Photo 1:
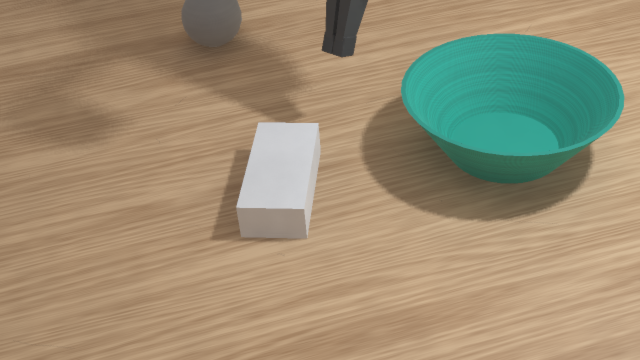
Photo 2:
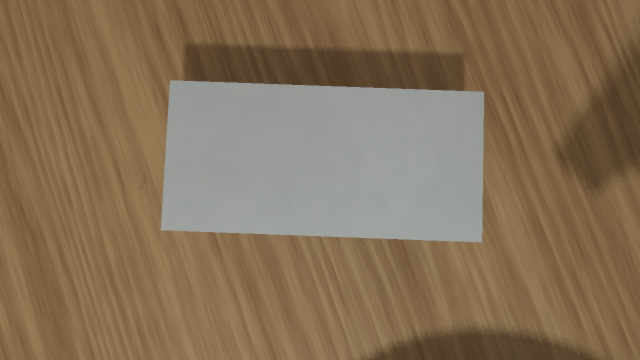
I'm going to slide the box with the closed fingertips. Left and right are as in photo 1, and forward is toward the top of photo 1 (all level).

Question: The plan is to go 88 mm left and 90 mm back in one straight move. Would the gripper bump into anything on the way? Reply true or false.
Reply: false
